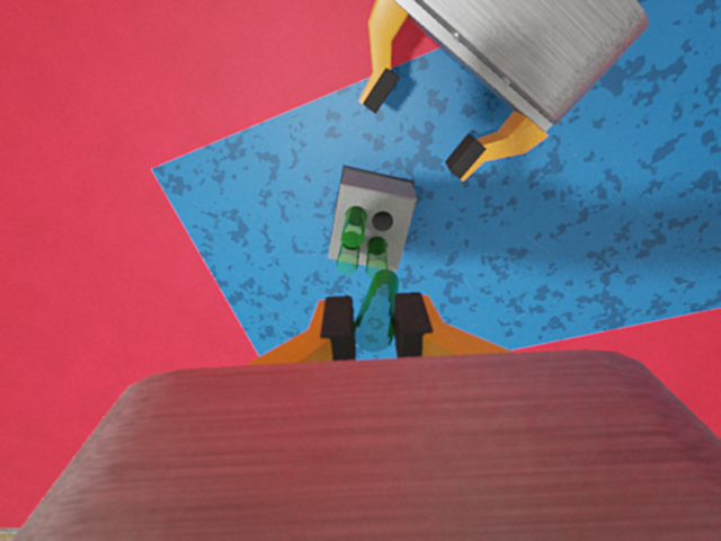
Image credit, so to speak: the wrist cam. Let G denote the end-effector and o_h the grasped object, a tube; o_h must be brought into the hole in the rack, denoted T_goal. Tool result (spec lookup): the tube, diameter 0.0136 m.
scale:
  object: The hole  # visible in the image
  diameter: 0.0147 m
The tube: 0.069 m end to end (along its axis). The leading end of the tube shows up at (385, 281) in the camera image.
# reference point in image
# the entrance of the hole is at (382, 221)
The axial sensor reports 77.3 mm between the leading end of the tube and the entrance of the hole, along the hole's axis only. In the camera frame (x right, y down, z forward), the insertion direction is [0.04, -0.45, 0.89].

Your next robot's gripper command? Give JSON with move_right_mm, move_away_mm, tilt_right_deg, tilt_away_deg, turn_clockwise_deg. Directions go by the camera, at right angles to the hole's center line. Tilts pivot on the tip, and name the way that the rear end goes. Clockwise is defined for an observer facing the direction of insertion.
{"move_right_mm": -0.3, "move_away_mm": -4.7, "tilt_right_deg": 4, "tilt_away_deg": 15, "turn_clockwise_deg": 0}
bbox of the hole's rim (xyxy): [371, 211, 393, 231]
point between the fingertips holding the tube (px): (374, 320)
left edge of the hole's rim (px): (371, 221)
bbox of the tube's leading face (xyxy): [373, 270, 397, 293]
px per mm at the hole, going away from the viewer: 1.4
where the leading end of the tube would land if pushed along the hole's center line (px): (383, 227)
